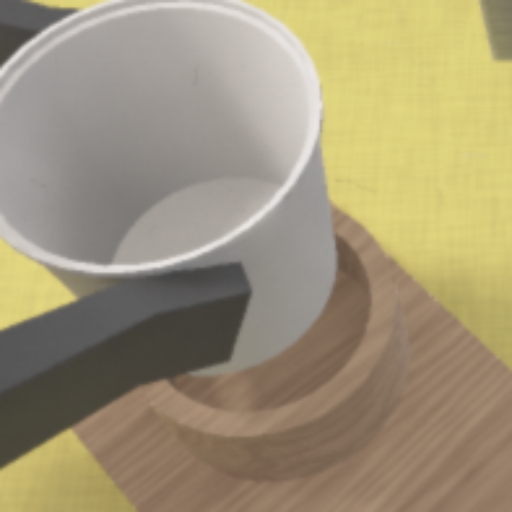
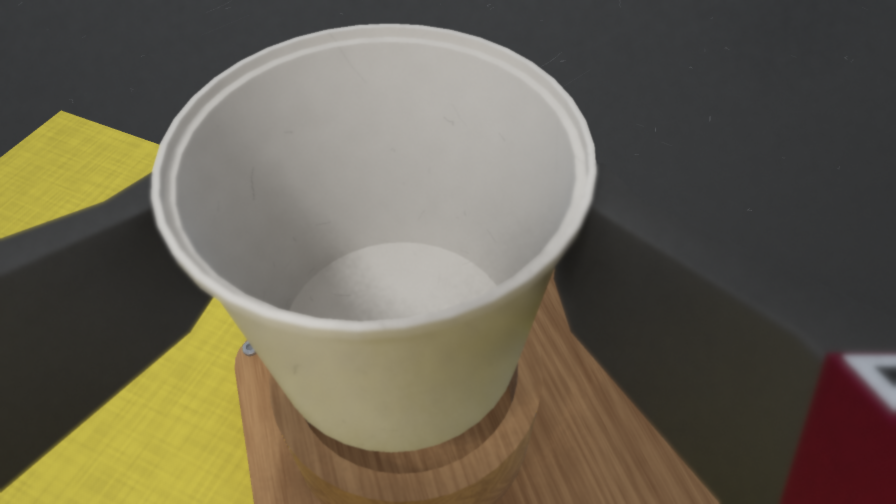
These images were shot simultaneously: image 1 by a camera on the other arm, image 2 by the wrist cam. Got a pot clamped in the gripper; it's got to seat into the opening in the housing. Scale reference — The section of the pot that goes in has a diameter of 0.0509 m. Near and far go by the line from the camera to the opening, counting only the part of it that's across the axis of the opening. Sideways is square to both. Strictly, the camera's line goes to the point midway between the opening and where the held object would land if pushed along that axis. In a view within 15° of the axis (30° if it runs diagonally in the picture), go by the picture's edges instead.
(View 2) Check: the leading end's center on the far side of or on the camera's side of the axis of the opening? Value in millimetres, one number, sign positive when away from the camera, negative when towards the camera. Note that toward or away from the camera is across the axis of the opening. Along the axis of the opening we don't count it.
-3.7

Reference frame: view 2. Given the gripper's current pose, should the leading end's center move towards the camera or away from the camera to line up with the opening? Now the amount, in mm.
Away, 3.7 mm

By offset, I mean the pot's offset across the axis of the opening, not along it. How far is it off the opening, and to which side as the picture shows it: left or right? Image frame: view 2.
1.2 mm to the left

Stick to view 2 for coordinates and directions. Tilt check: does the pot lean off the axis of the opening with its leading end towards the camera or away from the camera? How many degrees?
0.0 degrees
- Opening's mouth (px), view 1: [259, 308]
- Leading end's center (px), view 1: [221, 270]
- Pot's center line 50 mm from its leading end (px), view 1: [150, 131]
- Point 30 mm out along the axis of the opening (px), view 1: [226, 240]
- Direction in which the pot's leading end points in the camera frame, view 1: [0.03, 0.50, 0.86]
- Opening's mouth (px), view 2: [406, 362]
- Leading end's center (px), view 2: [398, 334]
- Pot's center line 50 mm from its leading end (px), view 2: [378, 160]
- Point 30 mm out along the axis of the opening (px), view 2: [399, 289]
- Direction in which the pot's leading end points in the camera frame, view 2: [0.00, 0.63, 0.78]
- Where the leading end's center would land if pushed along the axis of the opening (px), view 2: [403, 377]
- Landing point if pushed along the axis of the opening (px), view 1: [242, 312]
